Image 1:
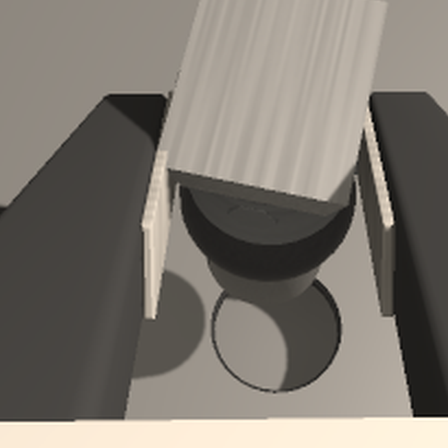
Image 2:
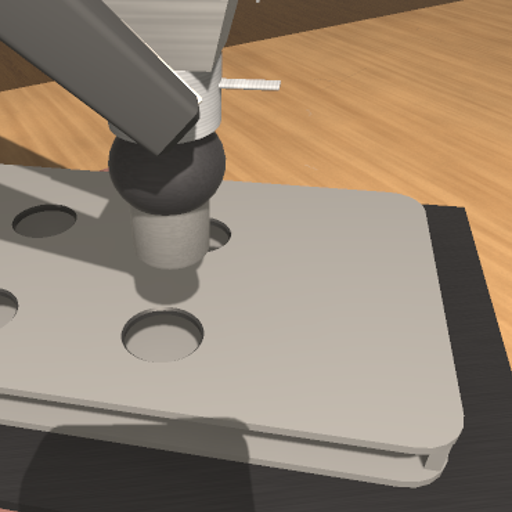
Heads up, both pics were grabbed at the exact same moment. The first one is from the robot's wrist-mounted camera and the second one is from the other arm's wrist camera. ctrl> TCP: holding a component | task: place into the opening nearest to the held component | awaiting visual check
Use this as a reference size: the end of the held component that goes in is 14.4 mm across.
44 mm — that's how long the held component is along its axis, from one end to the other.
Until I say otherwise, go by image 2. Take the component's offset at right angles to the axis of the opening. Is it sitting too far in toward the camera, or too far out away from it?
Too far out away from it

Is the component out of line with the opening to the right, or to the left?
right

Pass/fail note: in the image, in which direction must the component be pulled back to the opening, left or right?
Left

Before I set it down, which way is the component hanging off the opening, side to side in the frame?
Right
